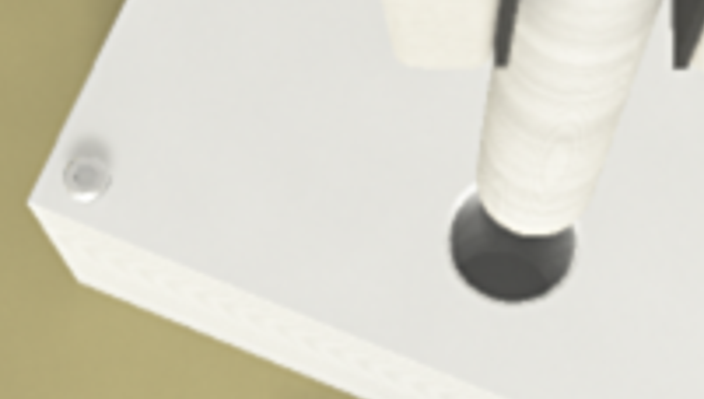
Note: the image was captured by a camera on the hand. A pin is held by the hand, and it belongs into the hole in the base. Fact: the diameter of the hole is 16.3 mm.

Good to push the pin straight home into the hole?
Yes. It's lined up and straight, so guide it straight in.
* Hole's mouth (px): (512, 239)
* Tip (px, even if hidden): (534, 180)
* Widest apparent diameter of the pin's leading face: 92 px
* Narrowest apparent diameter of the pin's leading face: 88 px
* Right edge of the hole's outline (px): (576, 240)
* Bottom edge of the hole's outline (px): (512, 301)
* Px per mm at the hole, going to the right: 7.8
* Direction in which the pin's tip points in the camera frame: [-0.10, 0.22, 0.97]
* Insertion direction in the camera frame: [-0.10, 0.22, 0.97]

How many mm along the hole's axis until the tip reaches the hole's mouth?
Unclear from nearly end-on: roughly 26 to 54 mm. A look from the side would help.
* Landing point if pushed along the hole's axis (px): (518, 246)
